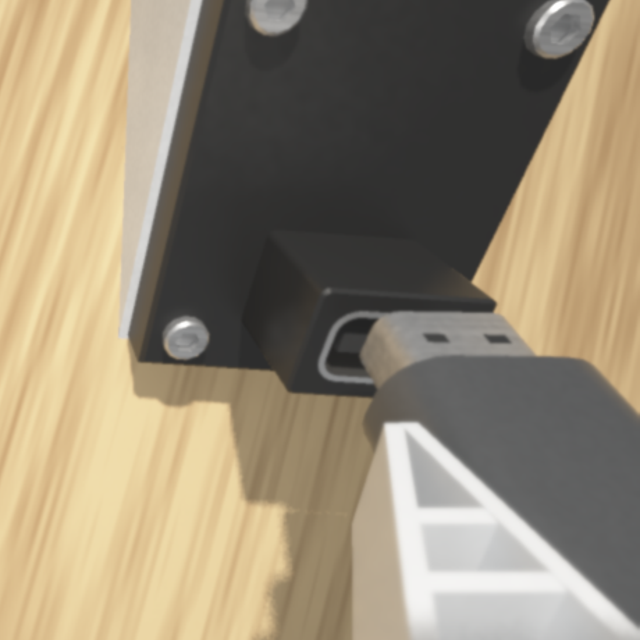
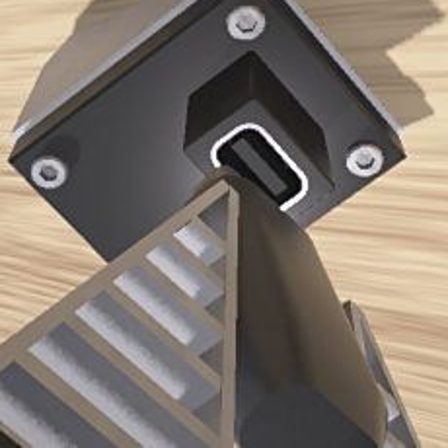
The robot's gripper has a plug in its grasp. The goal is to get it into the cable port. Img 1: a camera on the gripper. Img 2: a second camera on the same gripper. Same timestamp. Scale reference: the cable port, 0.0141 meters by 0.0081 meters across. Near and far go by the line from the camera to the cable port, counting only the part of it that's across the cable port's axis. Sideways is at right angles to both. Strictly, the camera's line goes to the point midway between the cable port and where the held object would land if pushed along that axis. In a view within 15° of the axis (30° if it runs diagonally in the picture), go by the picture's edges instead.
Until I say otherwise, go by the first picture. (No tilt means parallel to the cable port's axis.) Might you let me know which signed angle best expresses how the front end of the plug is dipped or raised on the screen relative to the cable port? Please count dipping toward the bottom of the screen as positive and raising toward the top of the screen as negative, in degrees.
-8°
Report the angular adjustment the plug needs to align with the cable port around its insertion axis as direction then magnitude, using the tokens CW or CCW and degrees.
CW 4
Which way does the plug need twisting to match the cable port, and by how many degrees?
Clockwise, 4°
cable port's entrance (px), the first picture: [389, 349]
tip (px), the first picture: [430, 338]
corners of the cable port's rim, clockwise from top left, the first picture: [342, 315], [463, 323], [433, 382], [318, 374]
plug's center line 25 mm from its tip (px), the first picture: [571, 540]
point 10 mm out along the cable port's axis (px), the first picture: [436, 400]
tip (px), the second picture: [235, 206]
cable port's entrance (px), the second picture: [259, 169]
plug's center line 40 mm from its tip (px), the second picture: [293, 392]
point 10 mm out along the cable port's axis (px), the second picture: [261, 207]
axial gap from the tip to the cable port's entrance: 5.2 mm
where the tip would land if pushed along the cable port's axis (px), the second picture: [235, 187]
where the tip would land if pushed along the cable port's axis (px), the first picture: [405, 315]
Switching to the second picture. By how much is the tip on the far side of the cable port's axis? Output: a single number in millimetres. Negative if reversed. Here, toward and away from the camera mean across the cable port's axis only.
+2.8
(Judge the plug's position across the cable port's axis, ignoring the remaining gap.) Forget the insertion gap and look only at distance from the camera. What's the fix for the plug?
Move it toward the camera.
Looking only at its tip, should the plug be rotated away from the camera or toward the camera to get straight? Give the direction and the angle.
Toward the camera, 6°
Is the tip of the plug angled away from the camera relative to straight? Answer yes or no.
yes
